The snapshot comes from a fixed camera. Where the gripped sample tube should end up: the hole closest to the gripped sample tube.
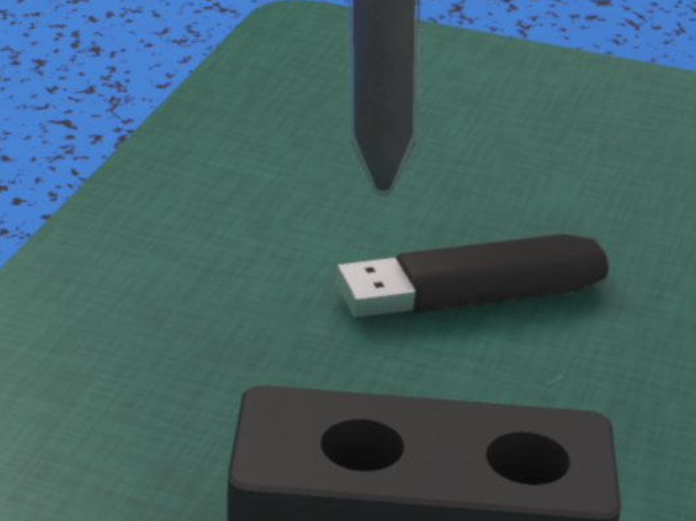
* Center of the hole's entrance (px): [362, 444]
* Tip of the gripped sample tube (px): [383, 192]
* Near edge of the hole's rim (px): [360, 471]
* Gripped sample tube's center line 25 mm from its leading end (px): [383, 17]
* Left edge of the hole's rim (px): [320, 441]
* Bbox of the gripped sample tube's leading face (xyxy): [374, 188, 391, 196]
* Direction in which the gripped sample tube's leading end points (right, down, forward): [0.02, 0.83, 0.55]
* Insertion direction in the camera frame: [-0.04, 0.83, 0.55]
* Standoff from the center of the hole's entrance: 44.8 mm
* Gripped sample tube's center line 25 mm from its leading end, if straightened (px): [396, 17]
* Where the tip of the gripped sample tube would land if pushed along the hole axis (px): [363, 457]
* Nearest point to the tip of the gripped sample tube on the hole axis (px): [381, 180]
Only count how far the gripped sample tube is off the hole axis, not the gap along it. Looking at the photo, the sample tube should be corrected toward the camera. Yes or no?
No
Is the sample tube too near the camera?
Yes
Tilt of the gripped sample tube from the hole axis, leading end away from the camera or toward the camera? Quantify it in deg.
0 degrees
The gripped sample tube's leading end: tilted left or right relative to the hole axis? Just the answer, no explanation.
Right
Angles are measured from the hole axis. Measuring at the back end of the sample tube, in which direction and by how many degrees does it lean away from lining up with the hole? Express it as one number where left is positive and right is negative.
+3°
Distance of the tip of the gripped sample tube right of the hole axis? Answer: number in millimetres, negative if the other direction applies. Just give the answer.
0.3
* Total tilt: 3 degrees
